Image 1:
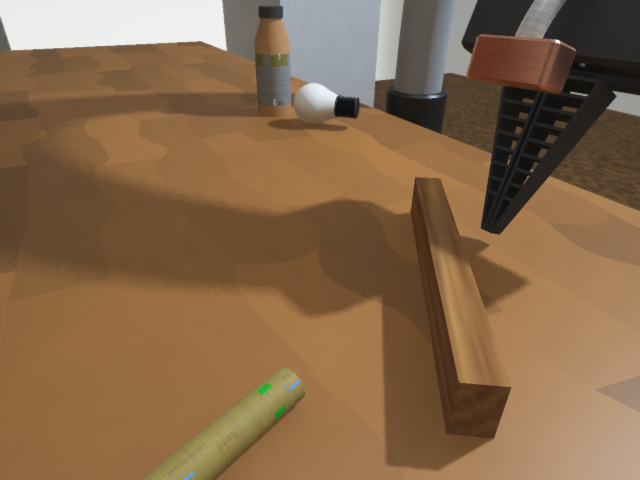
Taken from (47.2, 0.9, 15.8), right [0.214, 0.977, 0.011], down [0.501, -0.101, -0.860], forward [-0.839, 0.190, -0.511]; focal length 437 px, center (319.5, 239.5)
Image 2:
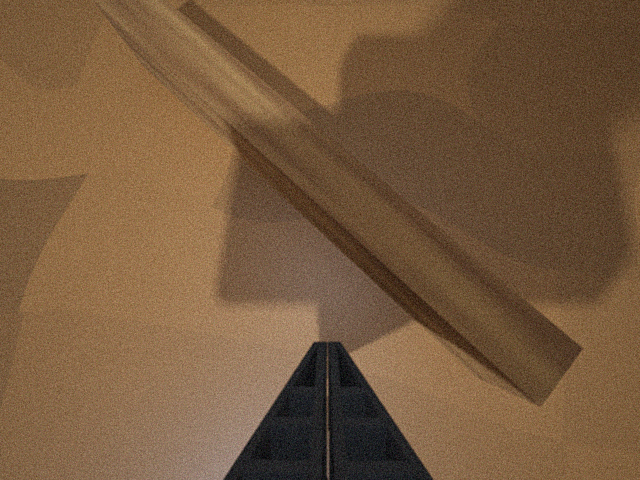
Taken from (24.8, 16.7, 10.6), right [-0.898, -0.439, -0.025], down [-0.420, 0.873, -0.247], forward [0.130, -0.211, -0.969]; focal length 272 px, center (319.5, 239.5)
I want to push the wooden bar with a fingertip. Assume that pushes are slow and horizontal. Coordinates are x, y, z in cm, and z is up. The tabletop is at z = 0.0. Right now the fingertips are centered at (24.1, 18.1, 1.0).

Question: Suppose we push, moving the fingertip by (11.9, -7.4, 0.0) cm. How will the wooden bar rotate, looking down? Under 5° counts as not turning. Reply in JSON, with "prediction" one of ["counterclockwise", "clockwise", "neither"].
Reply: {"prediction": "neither"}
